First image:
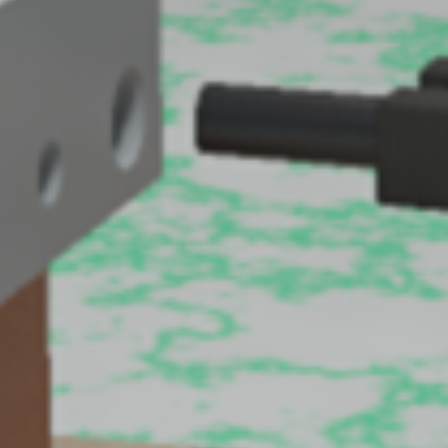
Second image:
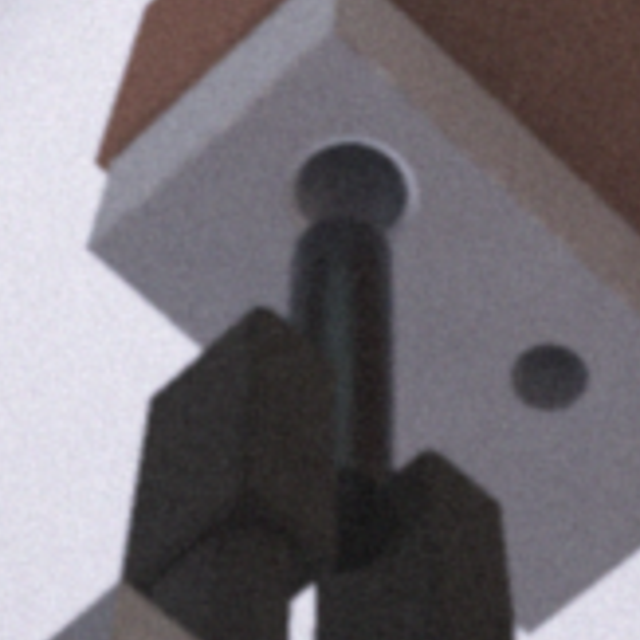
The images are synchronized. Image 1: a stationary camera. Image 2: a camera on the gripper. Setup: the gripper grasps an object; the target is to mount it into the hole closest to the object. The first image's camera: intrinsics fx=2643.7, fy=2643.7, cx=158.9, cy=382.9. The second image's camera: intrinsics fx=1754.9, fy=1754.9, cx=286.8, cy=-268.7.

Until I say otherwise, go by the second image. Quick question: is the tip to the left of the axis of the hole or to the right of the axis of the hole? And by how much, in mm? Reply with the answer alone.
Left, 0.5 mm
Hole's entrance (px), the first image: [128, 118]
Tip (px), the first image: [204, 118]
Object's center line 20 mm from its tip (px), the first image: [360, 131]
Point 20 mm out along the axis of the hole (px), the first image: [281, 130]
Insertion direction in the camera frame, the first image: [-0.95, -0.10, 0.31]
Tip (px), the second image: [342, 260]
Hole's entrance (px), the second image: [351, 197]
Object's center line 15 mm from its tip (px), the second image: [338, 362]
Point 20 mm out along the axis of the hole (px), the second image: [345, 322]
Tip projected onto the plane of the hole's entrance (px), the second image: [345, 202]
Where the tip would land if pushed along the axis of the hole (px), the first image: [128, 112]
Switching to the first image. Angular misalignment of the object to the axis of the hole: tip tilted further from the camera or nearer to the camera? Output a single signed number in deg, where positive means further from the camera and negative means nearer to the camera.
0
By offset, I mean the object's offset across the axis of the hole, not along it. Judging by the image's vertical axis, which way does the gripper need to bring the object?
Down
